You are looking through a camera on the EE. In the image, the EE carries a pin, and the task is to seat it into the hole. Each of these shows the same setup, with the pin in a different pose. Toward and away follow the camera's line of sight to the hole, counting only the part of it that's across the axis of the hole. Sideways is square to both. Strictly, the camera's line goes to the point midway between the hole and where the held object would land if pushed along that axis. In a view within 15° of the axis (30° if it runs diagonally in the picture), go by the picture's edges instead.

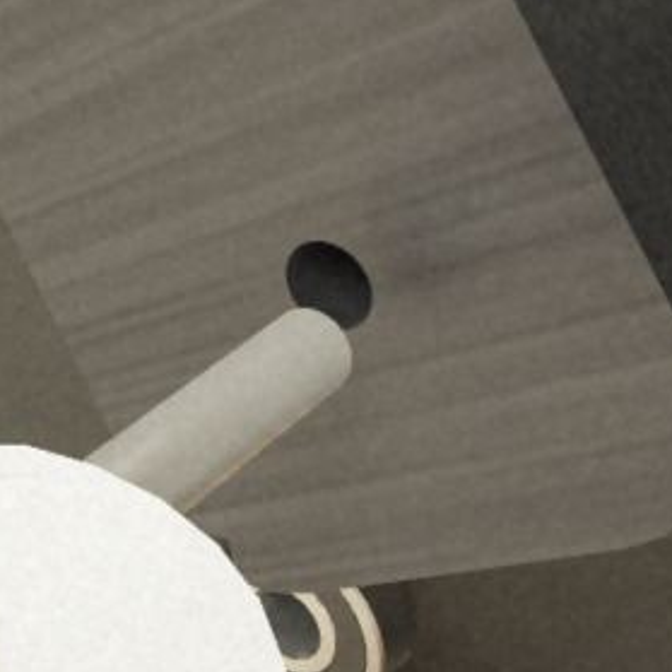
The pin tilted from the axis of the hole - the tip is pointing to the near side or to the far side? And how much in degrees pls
3° to the far side
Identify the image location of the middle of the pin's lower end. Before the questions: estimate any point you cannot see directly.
[317, 345]
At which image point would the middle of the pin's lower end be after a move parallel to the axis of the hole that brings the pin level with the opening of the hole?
[366, 302]

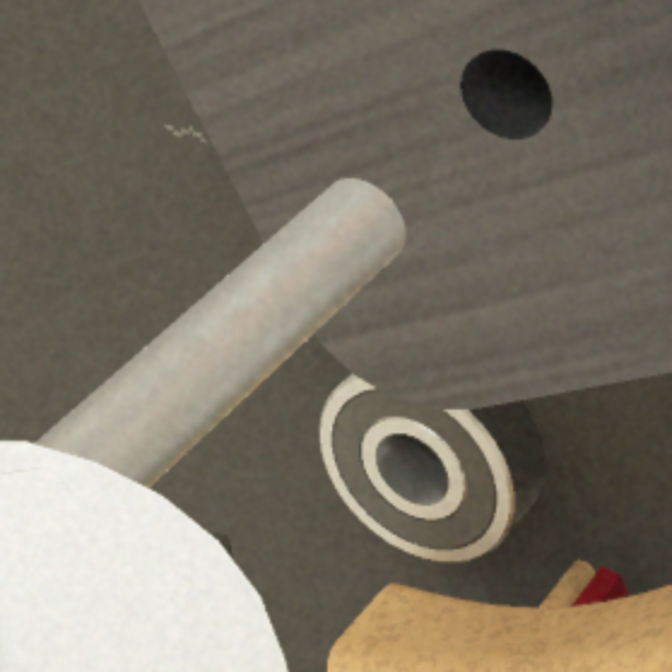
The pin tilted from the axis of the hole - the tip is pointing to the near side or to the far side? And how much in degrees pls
8° to the near side
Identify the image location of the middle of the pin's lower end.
[371, 213]
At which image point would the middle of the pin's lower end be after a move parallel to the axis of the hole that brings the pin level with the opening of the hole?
[510, 97]

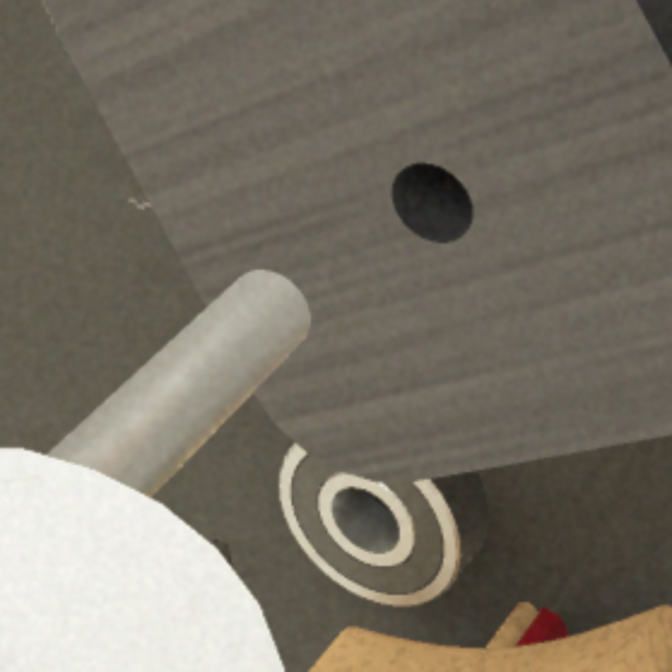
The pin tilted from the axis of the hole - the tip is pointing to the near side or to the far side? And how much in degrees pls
5° to the far side
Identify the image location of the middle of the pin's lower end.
[275, 305]
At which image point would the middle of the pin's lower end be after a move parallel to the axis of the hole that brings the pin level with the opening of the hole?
[440, 156]

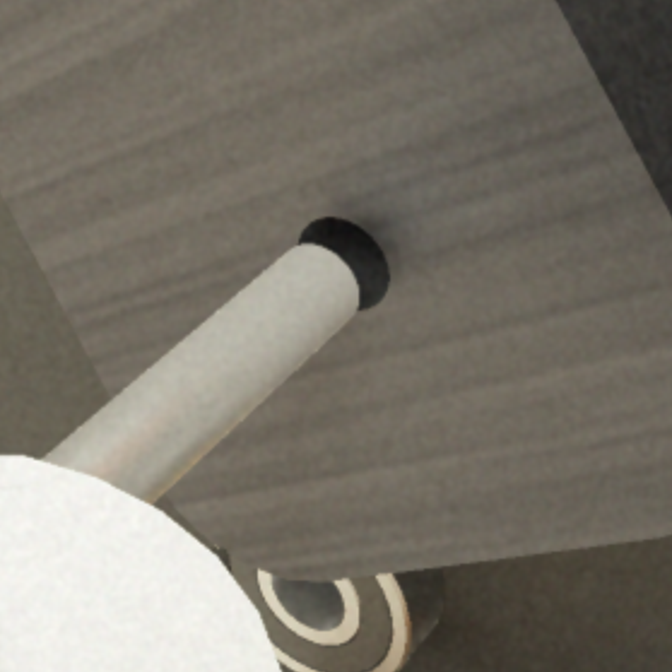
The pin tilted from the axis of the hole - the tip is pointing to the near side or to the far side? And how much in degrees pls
0°
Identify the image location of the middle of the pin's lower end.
[324, 280]
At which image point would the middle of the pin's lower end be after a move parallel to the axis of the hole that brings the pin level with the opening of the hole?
[342, 263]

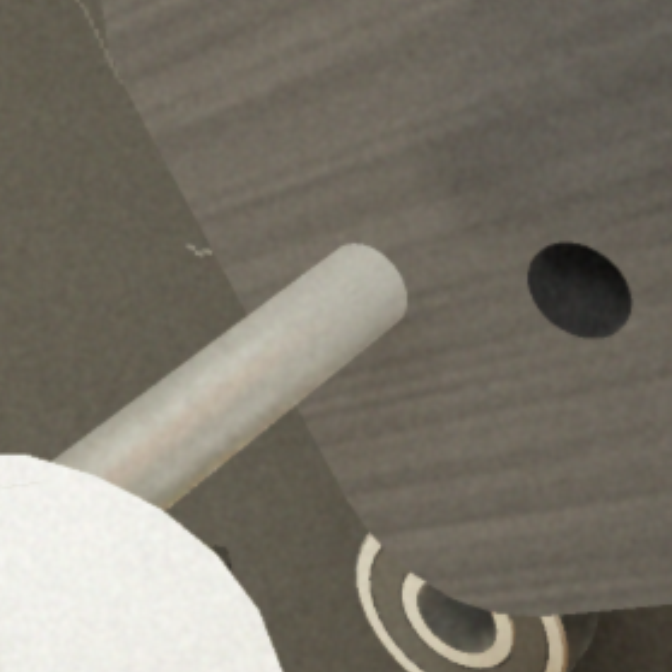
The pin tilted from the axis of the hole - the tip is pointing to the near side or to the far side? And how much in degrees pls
4° to the near side
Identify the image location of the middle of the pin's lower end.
[373, 280]
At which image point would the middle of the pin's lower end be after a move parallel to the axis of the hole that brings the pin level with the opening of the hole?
[432, 226]

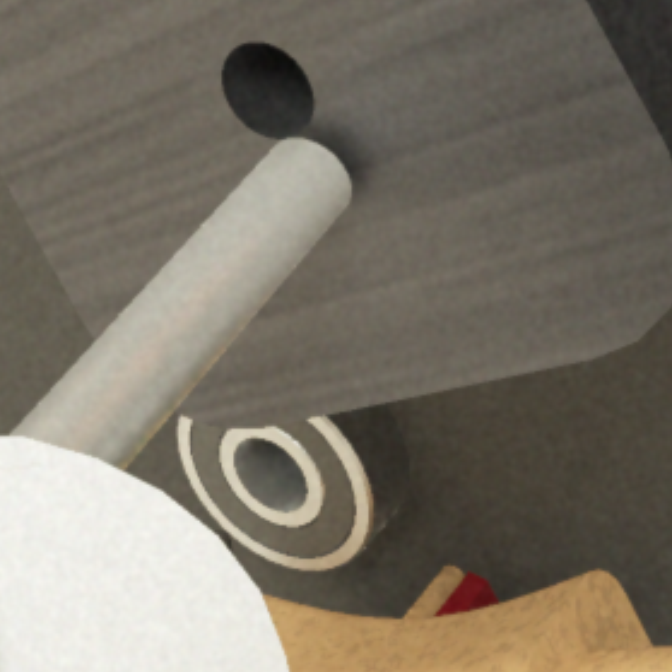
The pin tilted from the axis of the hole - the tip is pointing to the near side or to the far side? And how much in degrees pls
5° to the near side
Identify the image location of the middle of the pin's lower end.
[315, 170]
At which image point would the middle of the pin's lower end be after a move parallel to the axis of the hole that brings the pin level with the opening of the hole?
[319, 167]

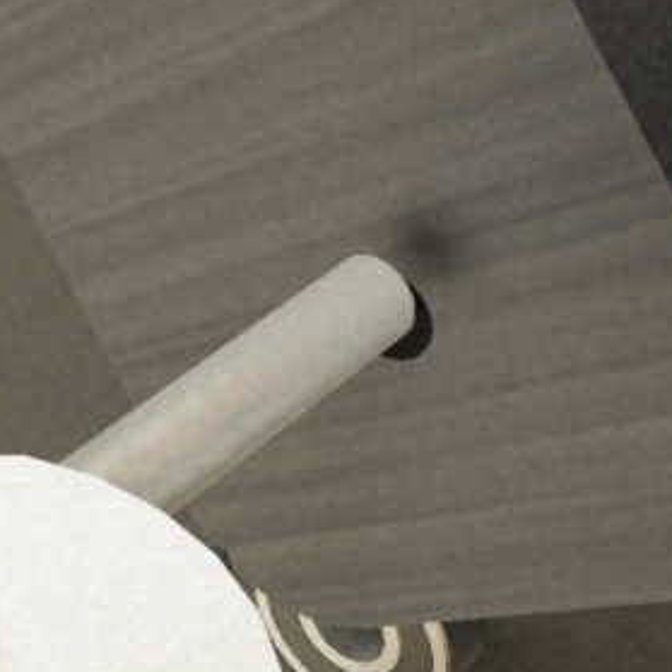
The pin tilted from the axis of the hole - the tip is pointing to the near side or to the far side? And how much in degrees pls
3° to the near side
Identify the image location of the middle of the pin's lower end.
[381, 292]
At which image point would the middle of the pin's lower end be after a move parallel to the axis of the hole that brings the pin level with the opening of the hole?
[403, 272]
